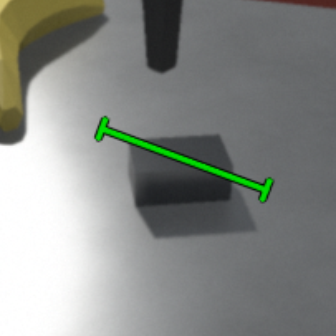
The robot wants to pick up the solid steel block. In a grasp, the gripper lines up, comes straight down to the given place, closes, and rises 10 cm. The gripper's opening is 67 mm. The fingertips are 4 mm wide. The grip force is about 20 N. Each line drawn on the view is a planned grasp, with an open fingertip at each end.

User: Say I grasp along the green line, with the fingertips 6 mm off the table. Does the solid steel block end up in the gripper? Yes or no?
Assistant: No
